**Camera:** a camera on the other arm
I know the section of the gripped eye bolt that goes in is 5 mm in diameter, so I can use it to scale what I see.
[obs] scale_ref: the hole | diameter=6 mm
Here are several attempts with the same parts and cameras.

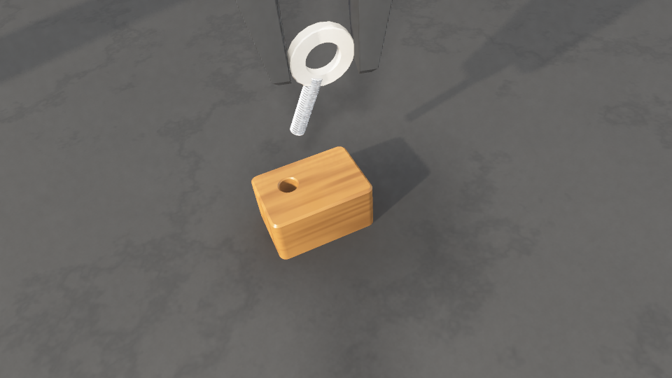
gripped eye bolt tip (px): (297, 130)
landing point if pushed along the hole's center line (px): (302, 160)
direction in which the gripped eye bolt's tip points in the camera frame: [-0.30, 0.66, 0.69]
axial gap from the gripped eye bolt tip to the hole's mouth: 13.1 mm

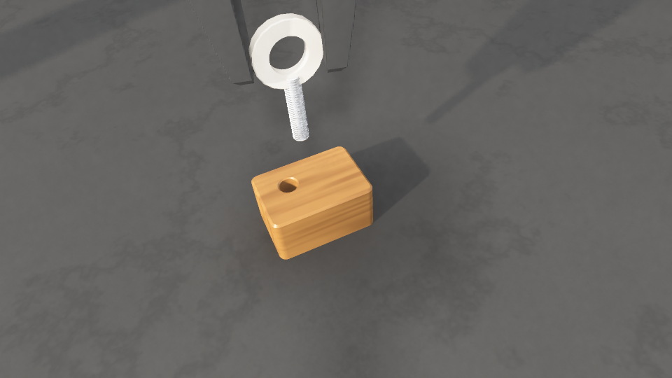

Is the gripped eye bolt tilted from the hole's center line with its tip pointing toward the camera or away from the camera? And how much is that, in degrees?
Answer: 0°
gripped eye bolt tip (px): (301, 136)
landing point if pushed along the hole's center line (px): (308, 177)
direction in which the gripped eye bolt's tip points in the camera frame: [0.07, 0.68, 0.73]
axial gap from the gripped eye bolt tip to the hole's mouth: 17.7 mm
